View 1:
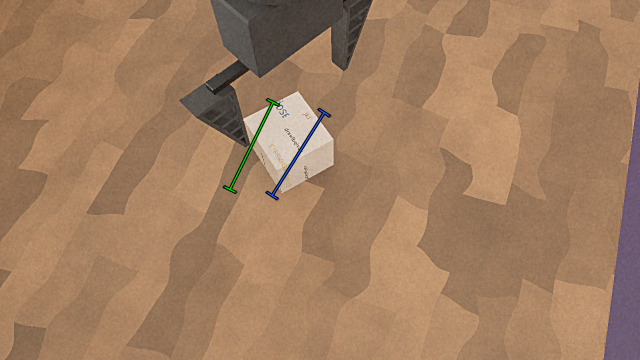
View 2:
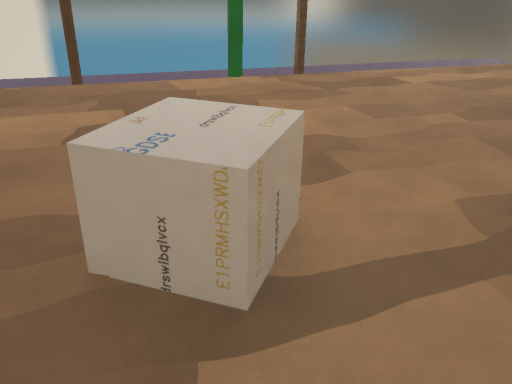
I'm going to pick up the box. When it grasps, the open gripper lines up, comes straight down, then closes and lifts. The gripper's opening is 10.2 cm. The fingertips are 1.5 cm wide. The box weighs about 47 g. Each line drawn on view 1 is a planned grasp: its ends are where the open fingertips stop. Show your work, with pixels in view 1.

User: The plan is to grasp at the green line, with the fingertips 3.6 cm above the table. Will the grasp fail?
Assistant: Open fingertips: (229, 189) and (273, 102)
Way in: clear.
The fingers overlap it by 1.3 cm from their tips.
They meet a corner or a slope.
That's too steep for friction to hold.
Answer: Yes.
